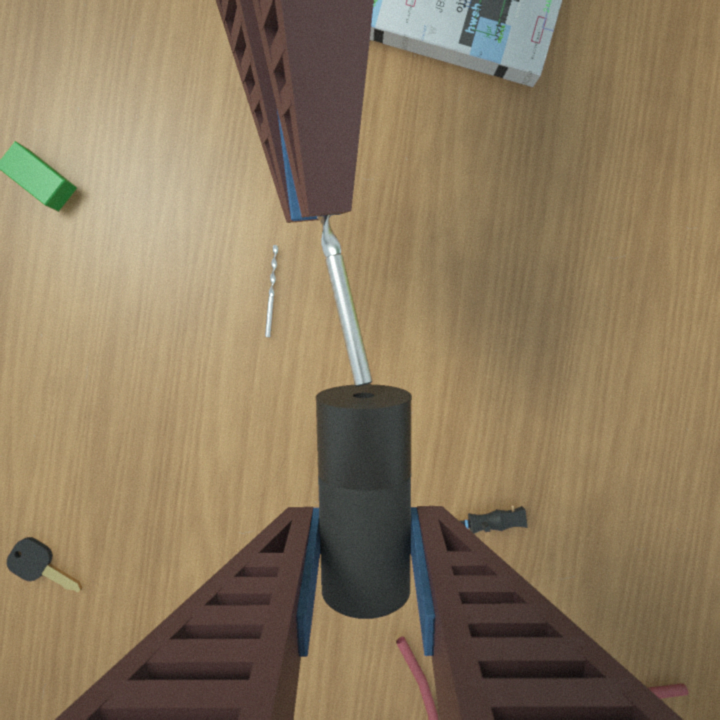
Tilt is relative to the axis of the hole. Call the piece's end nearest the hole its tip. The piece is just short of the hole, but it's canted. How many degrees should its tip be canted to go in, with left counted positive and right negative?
+13°
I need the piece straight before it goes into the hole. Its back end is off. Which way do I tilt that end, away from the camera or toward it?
Toward the camera.
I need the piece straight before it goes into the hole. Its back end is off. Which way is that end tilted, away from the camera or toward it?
Away from the camera.
